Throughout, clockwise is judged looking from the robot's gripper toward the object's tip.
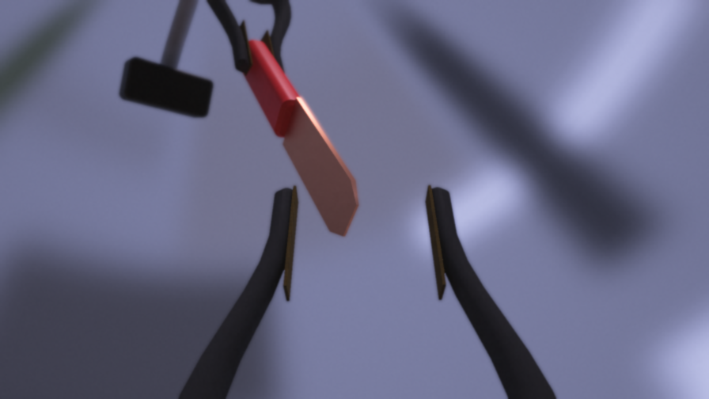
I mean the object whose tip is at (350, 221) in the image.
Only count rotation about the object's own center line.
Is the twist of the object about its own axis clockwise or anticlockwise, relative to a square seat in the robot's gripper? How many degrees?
Clockwise, 10 degrees
